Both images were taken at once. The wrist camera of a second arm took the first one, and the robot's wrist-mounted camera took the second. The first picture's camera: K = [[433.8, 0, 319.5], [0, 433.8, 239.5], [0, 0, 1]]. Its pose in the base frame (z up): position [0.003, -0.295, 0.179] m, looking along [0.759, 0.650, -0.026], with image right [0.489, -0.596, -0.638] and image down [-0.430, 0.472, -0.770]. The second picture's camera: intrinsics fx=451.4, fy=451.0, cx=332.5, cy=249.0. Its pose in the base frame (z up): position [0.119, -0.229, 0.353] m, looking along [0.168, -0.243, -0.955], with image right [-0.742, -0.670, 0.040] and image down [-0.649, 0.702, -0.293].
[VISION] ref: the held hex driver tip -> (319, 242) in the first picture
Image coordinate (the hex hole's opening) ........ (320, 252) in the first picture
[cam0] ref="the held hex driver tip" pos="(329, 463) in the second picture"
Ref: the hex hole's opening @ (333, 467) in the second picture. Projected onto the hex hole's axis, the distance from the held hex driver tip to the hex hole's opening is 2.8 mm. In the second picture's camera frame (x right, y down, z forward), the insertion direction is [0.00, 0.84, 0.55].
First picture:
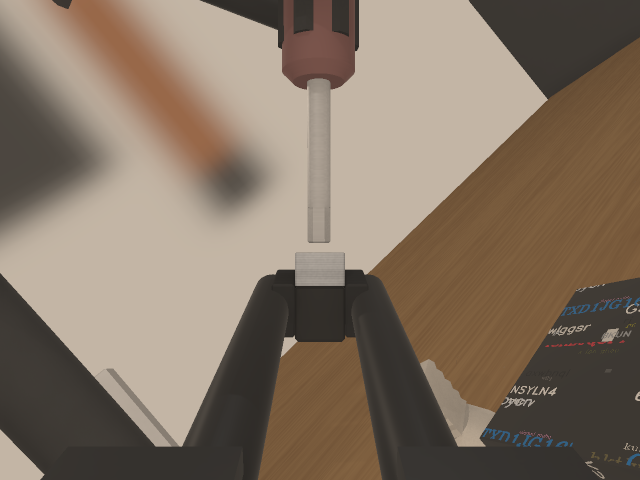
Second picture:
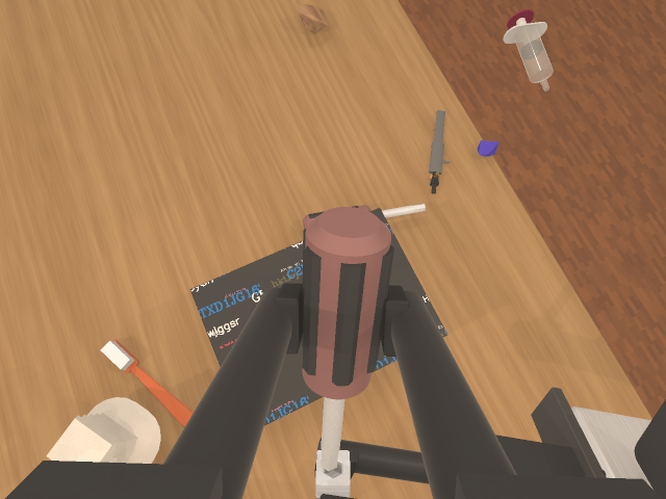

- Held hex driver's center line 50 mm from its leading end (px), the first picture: (318, 66)
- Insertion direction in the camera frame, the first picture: [0.00, 1.00, -0.03]
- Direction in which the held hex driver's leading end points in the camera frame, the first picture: [0.00, 1.00, 0.03]
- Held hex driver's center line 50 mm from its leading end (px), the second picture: (337, 367)
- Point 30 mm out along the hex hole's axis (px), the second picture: (333, 414)
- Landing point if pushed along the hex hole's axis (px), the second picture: (329, 467)
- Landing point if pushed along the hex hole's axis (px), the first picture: (319, 252)
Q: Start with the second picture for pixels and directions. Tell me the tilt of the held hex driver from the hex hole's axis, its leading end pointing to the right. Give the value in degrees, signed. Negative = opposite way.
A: -3
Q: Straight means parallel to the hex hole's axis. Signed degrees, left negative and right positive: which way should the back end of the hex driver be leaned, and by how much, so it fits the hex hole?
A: -3°
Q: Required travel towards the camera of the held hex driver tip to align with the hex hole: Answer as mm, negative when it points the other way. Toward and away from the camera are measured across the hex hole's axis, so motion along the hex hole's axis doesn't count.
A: -0.2
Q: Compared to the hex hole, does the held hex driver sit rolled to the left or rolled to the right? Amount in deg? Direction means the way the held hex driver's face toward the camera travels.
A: Left, 1°
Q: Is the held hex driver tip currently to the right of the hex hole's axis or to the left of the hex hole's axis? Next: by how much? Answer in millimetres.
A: Left, 1.5 mm
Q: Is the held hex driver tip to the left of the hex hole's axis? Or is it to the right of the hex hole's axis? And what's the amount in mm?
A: Left, 1.5 mm
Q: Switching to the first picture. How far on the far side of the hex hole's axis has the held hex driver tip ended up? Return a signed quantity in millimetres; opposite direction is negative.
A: 1.5
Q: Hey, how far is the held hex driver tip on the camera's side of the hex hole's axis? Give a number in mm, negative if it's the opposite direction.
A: -1.5
